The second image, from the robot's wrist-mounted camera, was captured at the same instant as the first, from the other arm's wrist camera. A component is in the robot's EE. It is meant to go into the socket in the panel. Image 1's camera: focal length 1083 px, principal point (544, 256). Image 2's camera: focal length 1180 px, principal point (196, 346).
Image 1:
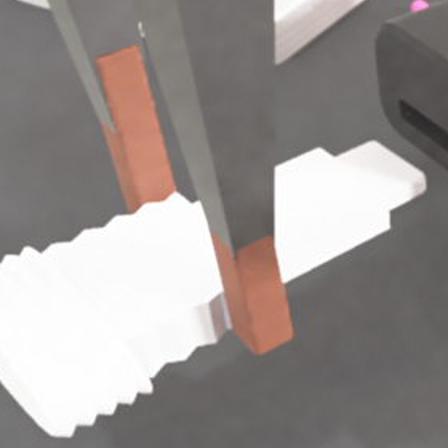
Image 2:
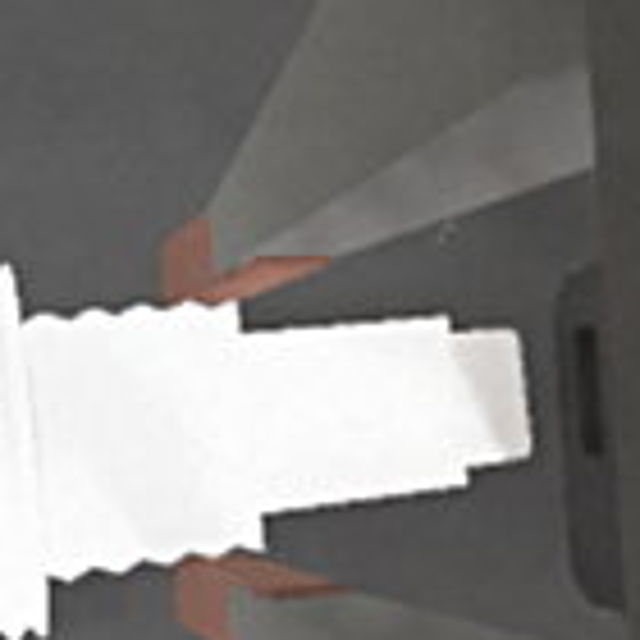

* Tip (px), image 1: (398, 165)
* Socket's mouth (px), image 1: (425, 125)
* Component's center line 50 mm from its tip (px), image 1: (195, 263)
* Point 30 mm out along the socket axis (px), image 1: (305, 179)
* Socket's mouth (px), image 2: (589, 392)
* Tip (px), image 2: (515, 392)
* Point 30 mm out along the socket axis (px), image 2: (394, 400)
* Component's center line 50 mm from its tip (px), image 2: (191, 429)
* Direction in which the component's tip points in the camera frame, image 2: [0.95, -0.09, 0.31]
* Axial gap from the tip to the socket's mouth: 7.3 mm
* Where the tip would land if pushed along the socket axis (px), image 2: (559, 391)
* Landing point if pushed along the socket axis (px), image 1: (426, 153)
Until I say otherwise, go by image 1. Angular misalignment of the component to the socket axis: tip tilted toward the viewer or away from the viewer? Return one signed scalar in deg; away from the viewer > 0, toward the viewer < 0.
4
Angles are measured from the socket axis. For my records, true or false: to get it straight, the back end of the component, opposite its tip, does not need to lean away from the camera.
False
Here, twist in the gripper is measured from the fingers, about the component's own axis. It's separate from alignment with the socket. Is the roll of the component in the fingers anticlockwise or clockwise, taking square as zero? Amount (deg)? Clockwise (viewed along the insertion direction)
0 deg
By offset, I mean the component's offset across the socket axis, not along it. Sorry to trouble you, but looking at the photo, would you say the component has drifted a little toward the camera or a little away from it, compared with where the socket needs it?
away
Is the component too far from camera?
Yes
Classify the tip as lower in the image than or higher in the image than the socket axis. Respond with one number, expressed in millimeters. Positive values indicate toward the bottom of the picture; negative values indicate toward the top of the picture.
5.4
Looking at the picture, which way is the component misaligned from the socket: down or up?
Down
